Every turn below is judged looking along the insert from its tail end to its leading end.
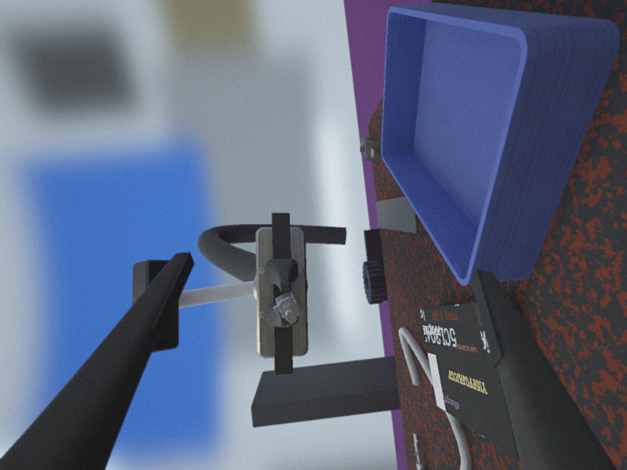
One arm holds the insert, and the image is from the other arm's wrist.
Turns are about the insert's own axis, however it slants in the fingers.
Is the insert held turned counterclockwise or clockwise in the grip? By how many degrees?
26° clockwise
